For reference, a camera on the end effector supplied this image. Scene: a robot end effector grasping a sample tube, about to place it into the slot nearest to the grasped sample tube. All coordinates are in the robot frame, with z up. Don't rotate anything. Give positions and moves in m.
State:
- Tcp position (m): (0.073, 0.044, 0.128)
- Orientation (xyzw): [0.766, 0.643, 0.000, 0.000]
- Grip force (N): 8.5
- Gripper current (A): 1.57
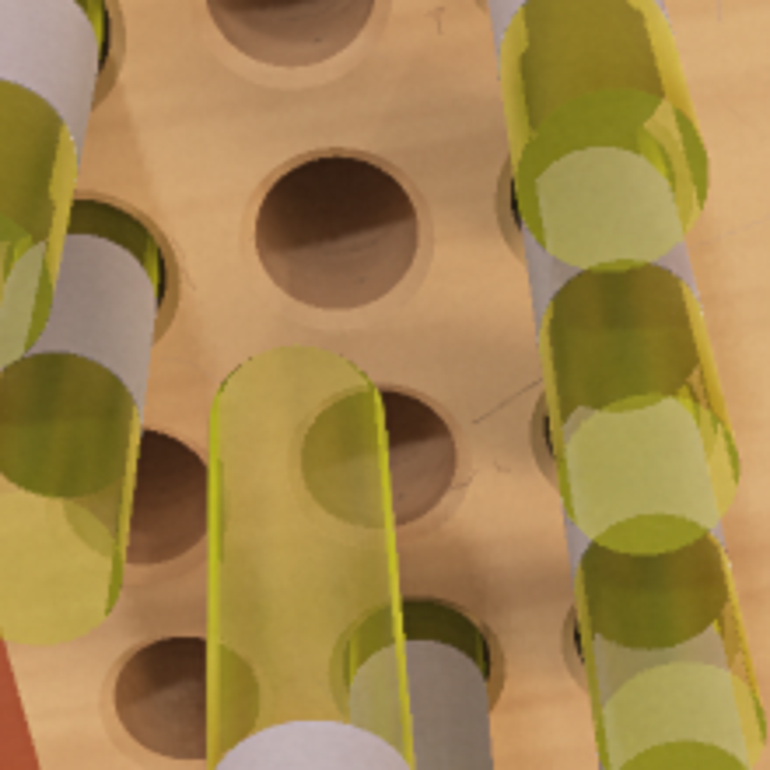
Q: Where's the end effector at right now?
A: (0.073, 0.044, 0.128)
